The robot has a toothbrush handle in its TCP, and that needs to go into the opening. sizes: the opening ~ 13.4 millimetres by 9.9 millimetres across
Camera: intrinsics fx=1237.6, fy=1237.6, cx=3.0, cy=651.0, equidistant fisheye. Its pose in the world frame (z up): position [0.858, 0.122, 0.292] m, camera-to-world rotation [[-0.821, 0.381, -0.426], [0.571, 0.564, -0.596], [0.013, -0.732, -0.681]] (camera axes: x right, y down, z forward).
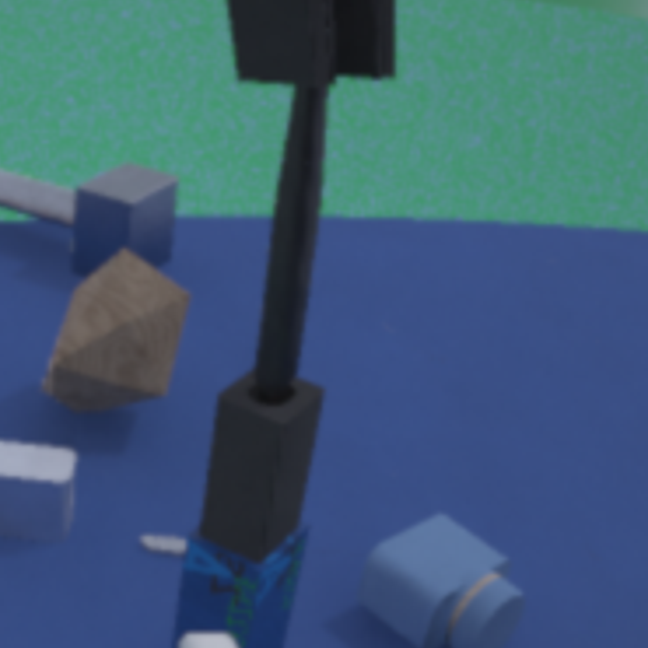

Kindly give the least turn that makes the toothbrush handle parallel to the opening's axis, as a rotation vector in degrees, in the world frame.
[-1, 0, 0]
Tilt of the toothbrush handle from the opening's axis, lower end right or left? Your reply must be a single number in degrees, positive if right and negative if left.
1
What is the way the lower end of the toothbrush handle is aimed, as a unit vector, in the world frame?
[0.00, 0.02, -1.00]
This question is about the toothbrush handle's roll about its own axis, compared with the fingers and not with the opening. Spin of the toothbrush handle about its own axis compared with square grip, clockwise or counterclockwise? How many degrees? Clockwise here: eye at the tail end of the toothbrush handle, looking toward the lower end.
Unclear from this view: probably between 10° counterclockwise and 42° counterclockwise. A closer look or another angle would help.
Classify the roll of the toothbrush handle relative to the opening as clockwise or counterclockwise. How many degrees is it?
Unclear from this view: probably between 19° clockwise and 13° counterclockwise. A closer look or another angle would help.
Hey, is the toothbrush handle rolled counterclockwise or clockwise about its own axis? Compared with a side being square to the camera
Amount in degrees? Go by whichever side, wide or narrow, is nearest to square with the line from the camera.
Hard to tell from this view: somewhere between 48° clockwise and 17° clockwise. A closer look or another angle would help.
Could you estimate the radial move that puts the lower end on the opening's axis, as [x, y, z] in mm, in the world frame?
[0.4, 0.1, 0.0]
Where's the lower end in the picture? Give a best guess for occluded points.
(273, 388)
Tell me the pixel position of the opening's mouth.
(272, 392)
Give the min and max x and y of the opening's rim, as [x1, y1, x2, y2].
[247, 378, 296, 406]
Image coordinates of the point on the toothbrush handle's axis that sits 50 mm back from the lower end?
(299, 187)
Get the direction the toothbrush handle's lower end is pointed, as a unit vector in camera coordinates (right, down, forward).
[0.00, 0.74, 0.67]
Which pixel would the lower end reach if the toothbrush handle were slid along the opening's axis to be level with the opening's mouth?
(273, 391)
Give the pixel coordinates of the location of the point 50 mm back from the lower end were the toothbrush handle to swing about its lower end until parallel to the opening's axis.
(303, 189)
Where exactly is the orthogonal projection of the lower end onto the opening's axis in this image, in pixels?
(272, 388)
